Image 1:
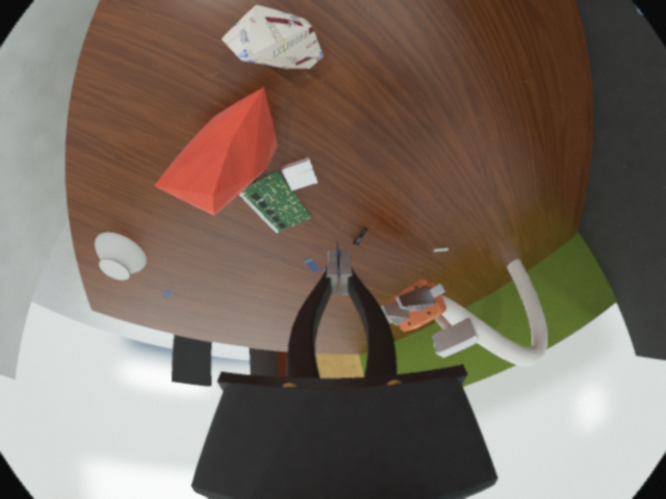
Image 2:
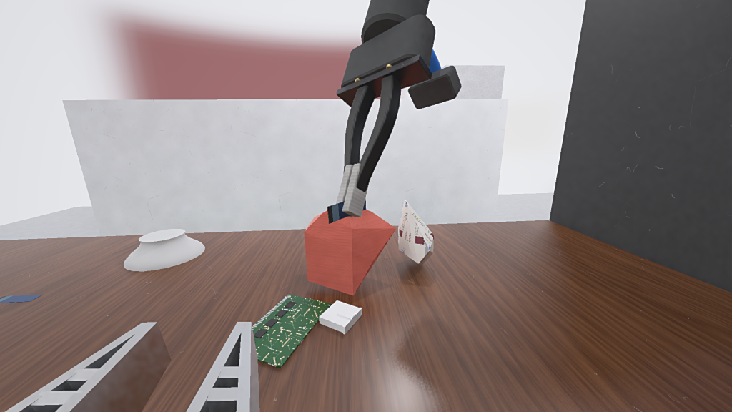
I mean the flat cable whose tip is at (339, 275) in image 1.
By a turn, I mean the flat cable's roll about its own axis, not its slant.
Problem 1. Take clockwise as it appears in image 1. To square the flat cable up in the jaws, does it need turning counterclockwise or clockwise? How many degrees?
clockwise, 8.7°
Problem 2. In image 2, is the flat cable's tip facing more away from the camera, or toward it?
toward
